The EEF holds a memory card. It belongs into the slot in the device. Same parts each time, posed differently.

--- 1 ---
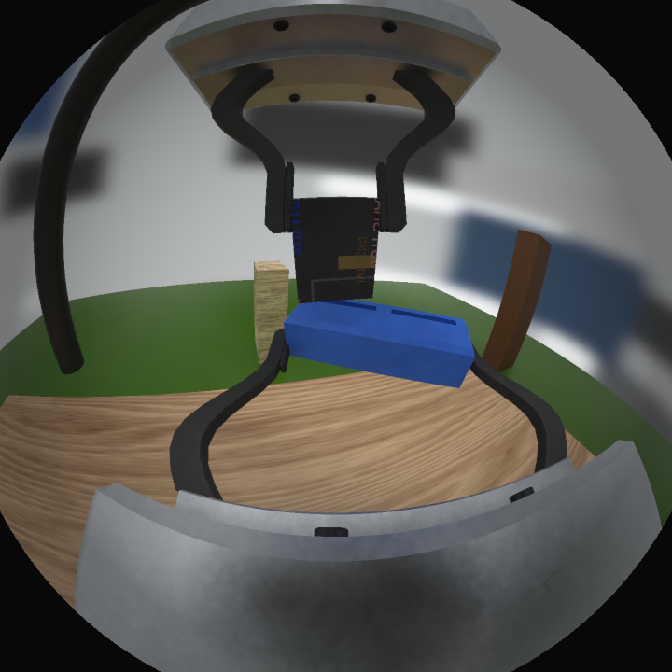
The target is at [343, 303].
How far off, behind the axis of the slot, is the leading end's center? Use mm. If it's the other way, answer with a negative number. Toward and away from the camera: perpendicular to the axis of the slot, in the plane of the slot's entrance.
-11
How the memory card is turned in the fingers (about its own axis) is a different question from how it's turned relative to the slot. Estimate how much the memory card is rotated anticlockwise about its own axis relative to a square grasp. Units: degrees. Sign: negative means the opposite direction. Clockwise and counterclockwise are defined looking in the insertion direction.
7
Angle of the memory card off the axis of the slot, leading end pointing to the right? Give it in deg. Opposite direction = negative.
0
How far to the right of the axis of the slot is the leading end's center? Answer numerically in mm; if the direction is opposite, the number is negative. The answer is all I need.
-3
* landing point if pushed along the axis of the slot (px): [335, 319]
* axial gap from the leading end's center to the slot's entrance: 8 mm

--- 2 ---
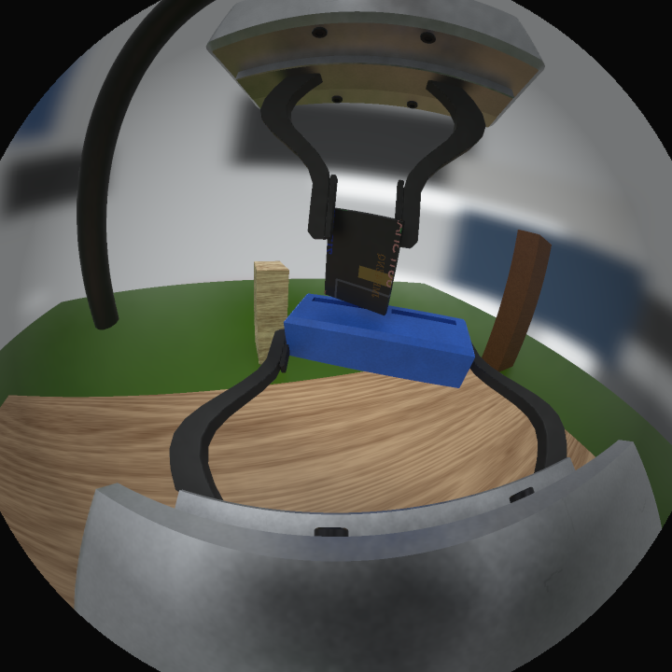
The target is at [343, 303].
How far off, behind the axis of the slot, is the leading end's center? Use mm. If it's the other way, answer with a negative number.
-5
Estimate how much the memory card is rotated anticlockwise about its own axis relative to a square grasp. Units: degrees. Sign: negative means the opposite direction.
-22
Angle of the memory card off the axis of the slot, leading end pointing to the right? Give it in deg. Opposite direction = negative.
-4
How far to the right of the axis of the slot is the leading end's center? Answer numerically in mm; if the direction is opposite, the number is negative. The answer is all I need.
4
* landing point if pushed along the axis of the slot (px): [353, 310]
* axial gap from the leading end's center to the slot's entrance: 3 mm

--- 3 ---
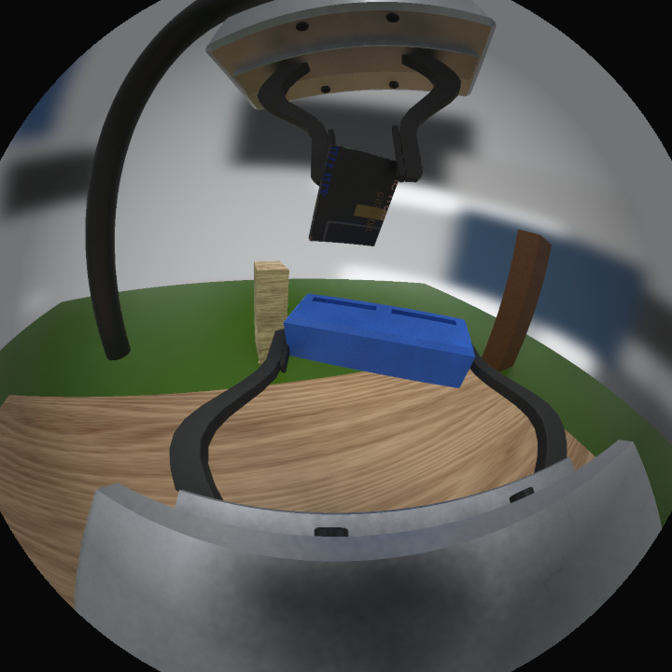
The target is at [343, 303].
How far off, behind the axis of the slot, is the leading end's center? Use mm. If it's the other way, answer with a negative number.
3
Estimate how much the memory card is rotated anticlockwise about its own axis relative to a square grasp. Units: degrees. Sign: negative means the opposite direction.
24
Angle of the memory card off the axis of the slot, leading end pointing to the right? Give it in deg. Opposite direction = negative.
-13
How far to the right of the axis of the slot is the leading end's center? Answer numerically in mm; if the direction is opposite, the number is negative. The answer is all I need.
-1
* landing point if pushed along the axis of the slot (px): [341, 299]
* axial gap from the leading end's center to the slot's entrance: 23 mm

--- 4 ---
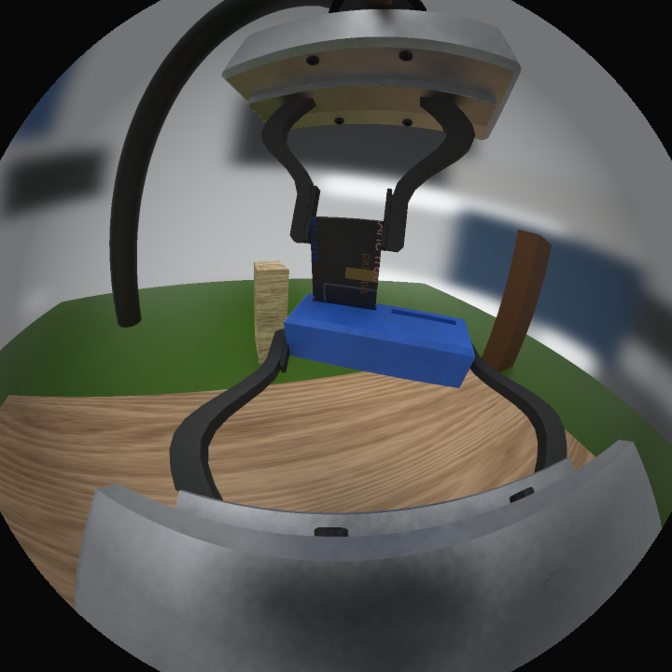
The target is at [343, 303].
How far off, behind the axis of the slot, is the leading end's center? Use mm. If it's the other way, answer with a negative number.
0
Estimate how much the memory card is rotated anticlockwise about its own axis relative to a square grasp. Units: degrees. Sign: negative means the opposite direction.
0
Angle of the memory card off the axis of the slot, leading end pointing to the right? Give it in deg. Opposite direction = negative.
0
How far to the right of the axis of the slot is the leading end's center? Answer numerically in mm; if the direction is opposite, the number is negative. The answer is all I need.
0
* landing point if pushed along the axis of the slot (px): [343, 303]
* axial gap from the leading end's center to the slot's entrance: 0 mm

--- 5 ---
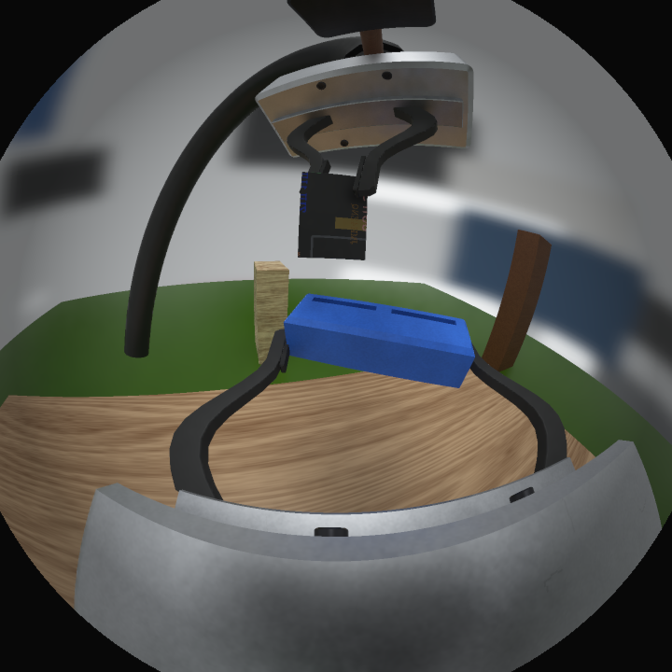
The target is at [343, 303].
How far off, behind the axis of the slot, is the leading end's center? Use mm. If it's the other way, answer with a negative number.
2
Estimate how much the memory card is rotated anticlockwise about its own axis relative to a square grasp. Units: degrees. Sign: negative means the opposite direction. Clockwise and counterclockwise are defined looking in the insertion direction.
31
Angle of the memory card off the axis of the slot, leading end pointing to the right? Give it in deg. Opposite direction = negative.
-2
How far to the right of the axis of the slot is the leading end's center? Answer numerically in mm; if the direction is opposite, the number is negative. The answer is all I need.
-5
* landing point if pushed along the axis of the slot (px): [331, 300]
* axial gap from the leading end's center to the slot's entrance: 17 mm

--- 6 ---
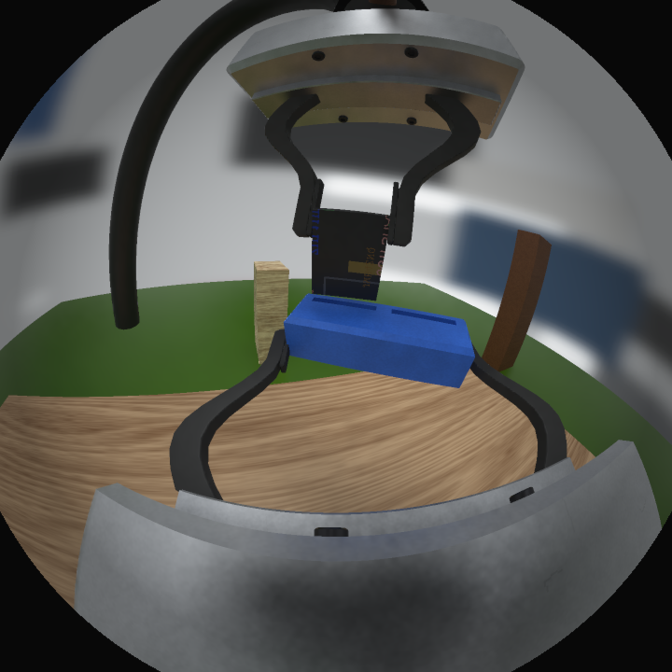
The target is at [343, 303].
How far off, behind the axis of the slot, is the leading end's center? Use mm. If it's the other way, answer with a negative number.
0
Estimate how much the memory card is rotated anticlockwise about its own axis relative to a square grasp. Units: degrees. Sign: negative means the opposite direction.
10
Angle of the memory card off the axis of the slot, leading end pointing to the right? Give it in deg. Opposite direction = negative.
-3
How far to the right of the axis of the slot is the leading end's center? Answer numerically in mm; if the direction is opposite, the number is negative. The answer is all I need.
0
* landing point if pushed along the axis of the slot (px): [343, 303]
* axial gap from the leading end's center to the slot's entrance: 3 mm

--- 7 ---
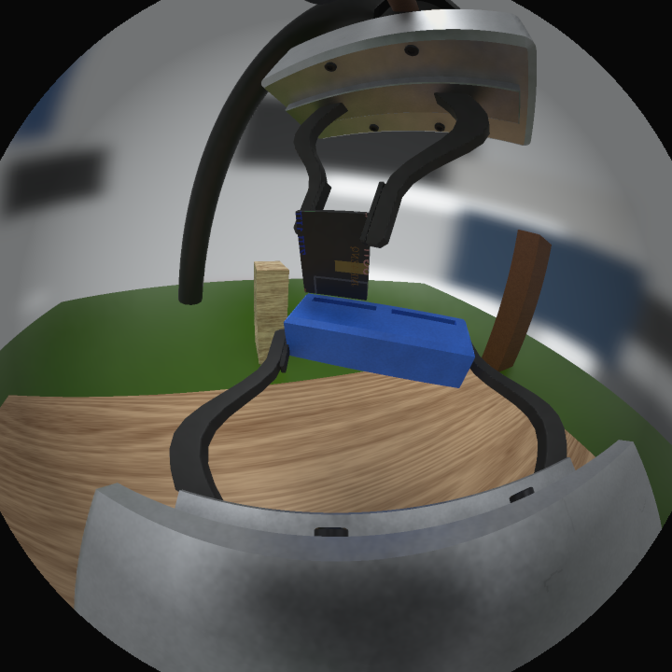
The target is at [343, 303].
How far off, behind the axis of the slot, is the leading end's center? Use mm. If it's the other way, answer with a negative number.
1
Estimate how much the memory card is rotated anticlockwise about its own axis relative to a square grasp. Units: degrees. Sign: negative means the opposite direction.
20
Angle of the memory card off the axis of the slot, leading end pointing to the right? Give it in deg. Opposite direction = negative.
2
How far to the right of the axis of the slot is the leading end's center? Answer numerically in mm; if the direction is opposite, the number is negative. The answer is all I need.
-3
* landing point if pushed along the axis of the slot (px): [335, 302]
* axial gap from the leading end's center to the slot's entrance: 3 mm

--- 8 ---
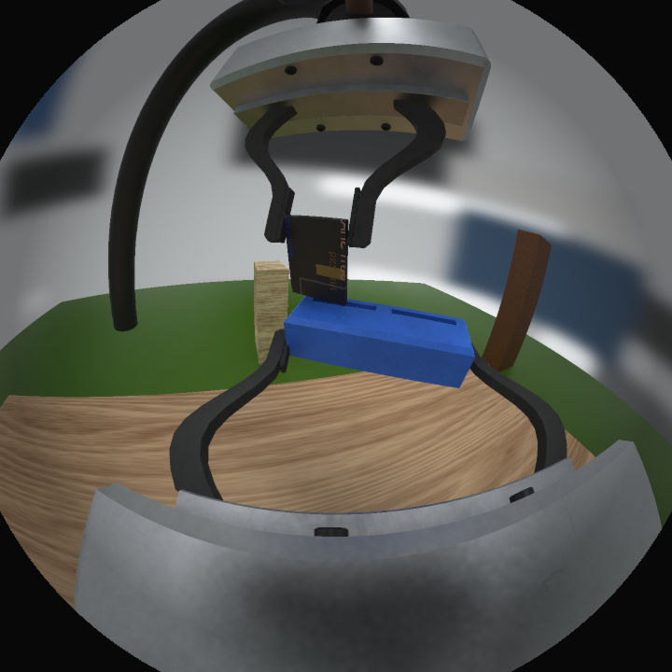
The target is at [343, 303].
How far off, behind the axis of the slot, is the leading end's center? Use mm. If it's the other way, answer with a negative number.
4
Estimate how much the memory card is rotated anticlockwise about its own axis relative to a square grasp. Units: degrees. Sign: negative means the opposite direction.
-12
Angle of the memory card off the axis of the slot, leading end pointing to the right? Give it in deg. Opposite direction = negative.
1
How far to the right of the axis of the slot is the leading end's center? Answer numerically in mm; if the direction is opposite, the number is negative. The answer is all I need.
-10
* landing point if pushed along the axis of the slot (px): [318, 298]
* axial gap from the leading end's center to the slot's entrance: 0 mm
